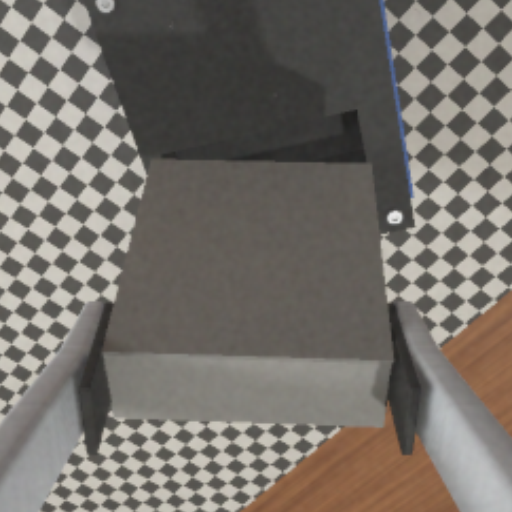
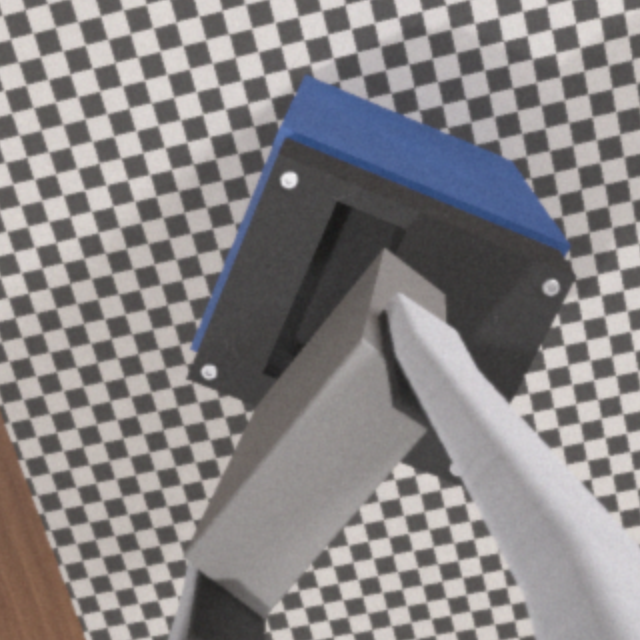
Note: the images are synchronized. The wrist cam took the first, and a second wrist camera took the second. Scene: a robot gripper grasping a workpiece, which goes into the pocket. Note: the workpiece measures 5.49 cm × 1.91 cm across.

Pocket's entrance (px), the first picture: [265, 165]
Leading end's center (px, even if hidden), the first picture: [260, 192]
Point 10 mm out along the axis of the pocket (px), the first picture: [265, 181]
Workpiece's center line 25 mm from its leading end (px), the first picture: [256, 252]
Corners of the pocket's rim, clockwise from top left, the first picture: [160, 154], [356, 109], [369, 176], [182, 217]
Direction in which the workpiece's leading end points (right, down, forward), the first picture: [0.05, -0.68, 0.73]
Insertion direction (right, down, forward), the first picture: [0.02, -0.59, 0.81]
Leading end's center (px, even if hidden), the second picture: [348, 352]
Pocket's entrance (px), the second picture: [332, 303]
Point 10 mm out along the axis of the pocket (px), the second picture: [331, 317]
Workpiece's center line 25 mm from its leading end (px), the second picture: [337, 389]
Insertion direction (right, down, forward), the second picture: [0.03, -0.26, 0.97]
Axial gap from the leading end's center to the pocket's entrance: 27.2 mm
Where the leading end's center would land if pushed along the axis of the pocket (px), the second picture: [350, 310]
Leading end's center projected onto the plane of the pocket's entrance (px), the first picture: [261, 148]
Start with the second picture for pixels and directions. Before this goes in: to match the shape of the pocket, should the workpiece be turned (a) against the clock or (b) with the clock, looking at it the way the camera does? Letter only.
a
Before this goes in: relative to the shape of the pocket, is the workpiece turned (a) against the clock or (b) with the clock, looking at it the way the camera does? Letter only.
b
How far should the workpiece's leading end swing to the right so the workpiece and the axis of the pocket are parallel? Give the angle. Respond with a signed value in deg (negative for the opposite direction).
-5
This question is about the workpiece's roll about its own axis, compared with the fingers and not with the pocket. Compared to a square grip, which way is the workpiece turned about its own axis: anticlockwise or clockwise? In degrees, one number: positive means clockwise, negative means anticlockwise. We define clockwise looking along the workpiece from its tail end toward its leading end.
0
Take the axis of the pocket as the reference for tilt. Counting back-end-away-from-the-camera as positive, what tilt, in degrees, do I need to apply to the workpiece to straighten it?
5 degrees
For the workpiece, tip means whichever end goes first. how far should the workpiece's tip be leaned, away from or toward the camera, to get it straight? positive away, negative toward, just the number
-5°
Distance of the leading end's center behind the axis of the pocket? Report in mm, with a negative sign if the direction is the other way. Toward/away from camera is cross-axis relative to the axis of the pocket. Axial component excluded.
1.9
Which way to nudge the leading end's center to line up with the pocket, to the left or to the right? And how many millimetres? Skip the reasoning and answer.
Left, 5.1 mm
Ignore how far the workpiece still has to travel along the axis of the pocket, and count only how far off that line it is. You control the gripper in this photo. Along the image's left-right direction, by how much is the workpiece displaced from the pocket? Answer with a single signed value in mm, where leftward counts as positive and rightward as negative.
-5.1 mm
